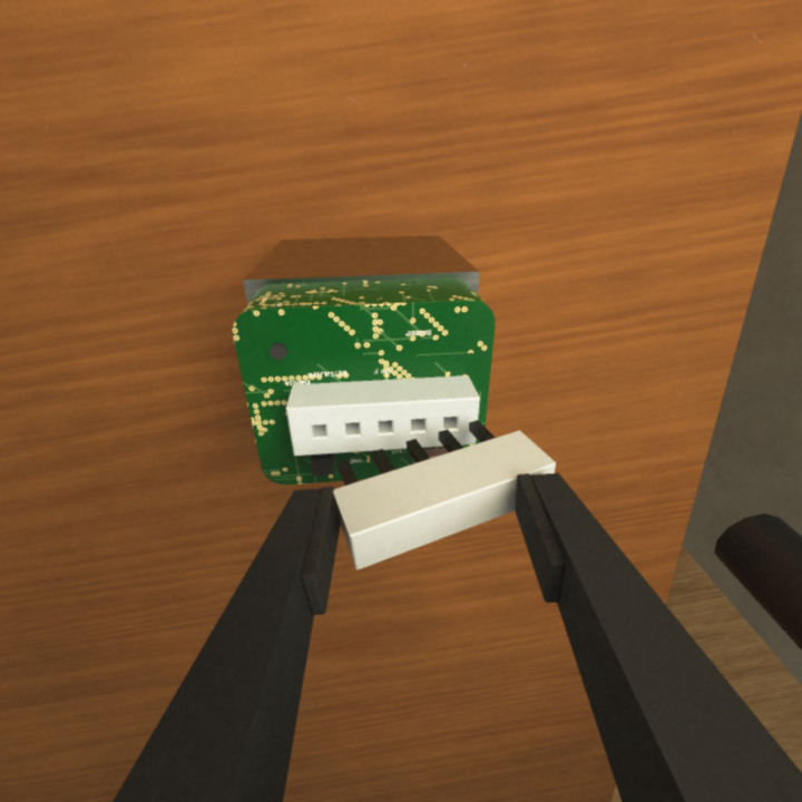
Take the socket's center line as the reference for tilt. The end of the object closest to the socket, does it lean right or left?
It leans left.

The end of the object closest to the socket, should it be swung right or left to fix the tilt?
It should be swung right.

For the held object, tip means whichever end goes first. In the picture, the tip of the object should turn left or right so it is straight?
right

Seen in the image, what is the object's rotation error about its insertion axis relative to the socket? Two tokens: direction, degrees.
anticlockwise 4.0

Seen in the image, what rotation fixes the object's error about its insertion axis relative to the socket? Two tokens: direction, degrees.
clockwise 4.0

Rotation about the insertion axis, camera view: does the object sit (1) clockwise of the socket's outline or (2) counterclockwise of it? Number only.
2

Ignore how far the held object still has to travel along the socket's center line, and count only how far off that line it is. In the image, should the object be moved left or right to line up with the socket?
Left

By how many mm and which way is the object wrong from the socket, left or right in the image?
5.4 mm right

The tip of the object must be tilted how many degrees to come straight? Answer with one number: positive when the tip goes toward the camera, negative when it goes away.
-3.1°

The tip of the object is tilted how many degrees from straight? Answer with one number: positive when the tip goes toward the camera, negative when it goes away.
+3.1°

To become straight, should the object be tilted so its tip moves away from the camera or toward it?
It should be tilted so its tip moves away from the camera.
